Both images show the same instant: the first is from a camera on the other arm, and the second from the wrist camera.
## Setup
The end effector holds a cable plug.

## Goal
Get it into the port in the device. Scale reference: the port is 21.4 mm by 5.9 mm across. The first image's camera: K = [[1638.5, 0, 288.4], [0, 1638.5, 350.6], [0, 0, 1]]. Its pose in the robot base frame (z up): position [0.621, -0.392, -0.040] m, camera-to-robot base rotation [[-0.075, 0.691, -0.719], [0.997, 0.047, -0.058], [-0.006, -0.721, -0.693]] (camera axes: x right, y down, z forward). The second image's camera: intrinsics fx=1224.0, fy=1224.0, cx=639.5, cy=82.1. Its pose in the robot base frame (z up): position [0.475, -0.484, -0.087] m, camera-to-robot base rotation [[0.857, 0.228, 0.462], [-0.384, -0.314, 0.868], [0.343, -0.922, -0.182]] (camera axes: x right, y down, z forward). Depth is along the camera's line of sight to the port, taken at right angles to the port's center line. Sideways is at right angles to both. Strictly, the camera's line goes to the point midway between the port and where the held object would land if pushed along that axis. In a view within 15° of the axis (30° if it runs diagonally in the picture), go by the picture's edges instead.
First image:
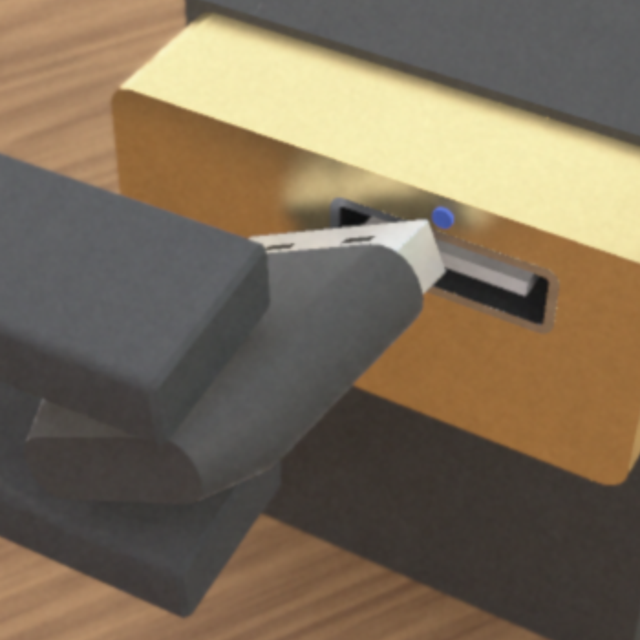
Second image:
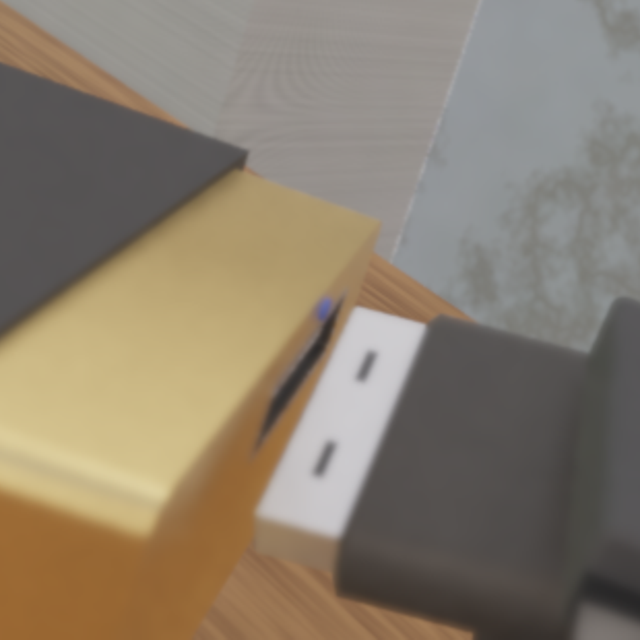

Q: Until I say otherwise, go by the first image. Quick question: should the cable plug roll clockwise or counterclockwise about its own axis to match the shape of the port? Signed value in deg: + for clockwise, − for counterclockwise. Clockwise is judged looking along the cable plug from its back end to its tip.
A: +27

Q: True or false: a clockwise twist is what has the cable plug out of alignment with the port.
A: False

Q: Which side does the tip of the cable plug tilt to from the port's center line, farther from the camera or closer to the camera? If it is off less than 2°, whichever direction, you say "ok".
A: farther

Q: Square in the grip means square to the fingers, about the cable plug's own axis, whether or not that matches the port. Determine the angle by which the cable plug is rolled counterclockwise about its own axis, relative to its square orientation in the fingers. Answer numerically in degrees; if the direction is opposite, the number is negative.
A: +28

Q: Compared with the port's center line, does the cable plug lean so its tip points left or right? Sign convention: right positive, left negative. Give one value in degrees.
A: +5

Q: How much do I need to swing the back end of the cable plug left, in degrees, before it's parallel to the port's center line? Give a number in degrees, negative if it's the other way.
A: -5
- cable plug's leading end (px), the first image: (345, 253)
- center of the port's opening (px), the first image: (440, 264)
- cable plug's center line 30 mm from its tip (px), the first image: (156, 426)
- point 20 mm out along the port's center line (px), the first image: (336, 398)
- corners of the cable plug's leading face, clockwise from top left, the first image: (250, 236), (428, 218), (447, 271), (269, 284)
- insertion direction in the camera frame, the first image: [0.50, -0.60, 0.62]
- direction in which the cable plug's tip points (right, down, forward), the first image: [0.53, -0.51, 0.67]
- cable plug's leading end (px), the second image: (307, 420)
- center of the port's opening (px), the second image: (303, 366)
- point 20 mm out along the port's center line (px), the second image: (517, 441)
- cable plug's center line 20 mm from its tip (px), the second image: (545, 484)
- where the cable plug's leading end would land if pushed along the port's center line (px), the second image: (272, 408)
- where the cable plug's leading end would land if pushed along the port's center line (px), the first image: (360, 235)

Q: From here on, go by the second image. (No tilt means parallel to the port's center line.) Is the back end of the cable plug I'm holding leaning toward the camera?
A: Yes.

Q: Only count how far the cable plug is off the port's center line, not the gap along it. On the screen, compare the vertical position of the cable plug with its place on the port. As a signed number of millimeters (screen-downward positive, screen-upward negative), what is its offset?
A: +4.0 mm

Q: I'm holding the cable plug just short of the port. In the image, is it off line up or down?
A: down
